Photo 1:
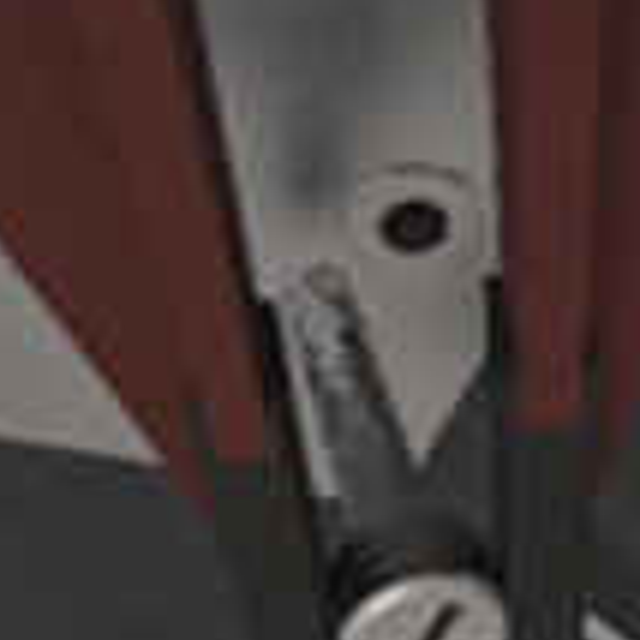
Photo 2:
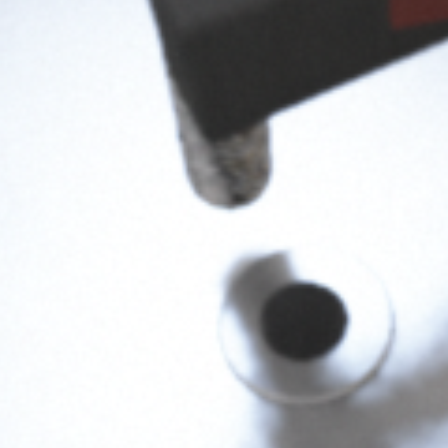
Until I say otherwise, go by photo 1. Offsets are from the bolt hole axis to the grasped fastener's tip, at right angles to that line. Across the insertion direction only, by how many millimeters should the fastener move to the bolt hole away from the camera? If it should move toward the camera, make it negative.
-1 mm

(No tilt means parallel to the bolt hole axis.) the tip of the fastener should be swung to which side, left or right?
right

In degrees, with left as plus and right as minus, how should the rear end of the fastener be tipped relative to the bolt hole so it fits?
+8.4°

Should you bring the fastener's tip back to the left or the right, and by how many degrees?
The right, 8.4°

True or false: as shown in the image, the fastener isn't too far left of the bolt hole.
False
